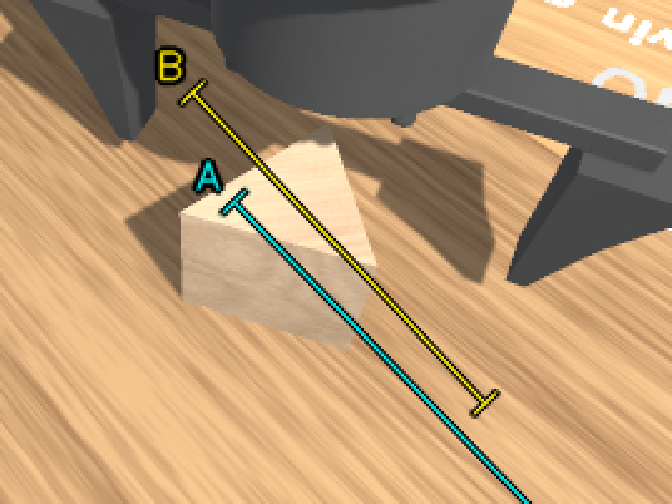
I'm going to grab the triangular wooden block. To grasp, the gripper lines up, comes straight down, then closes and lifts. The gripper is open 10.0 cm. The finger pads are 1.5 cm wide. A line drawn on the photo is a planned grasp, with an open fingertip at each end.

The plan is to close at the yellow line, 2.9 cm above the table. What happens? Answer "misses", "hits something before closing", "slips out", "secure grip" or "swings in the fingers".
secure grip
